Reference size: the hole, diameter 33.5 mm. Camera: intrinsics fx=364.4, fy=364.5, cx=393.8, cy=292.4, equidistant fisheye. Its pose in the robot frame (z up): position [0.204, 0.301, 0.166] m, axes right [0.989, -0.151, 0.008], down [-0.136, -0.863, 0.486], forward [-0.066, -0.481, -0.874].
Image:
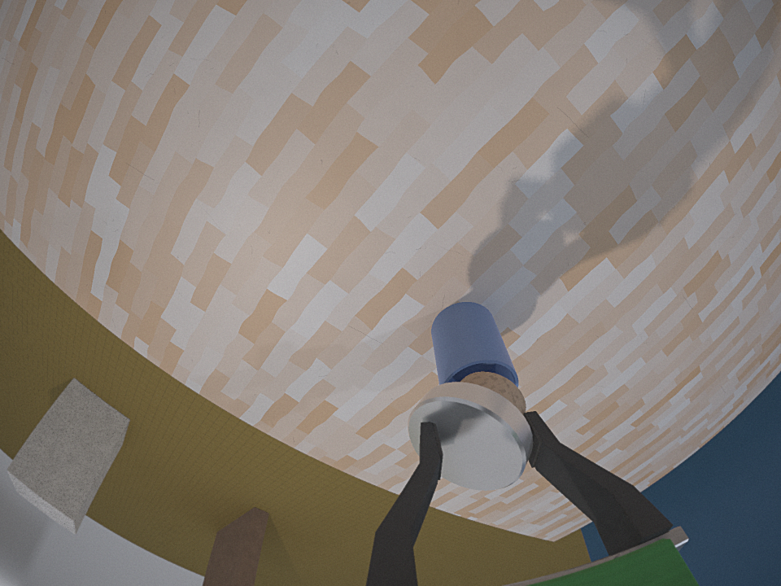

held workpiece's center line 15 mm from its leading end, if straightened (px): (498, 430)
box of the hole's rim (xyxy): [444, 362, 515, 414]
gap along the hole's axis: 16 mm

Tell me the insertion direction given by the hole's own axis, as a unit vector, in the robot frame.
[0.00, 0.00, -1.00]

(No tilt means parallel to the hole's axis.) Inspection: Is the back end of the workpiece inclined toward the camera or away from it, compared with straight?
The back end is inclined 14.7° toward the camera.

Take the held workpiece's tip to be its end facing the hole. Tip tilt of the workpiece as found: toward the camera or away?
As found, the tip is tilted 14.7° away from the camera.
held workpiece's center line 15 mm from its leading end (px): (476, 426)
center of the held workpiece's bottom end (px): (490, 402)

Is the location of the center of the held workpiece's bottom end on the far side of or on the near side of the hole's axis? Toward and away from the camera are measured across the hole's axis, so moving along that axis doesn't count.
near side

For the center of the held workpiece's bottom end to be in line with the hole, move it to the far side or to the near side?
far side
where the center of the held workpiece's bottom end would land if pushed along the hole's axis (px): (483, 376)

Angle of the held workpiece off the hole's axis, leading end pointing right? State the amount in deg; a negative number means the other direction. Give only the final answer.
29.7
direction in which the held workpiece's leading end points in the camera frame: [0.53, -0.37, 0.76]
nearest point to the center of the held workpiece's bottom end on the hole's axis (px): (487, 416)

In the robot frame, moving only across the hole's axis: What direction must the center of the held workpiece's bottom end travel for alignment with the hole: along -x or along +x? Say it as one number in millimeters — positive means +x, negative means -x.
-1

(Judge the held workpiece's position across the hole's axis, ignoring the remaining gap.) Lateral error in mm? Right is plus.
3 mm

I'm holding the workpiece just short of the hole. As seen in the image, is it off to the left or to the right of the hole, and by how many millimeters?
To the right, 3 mm
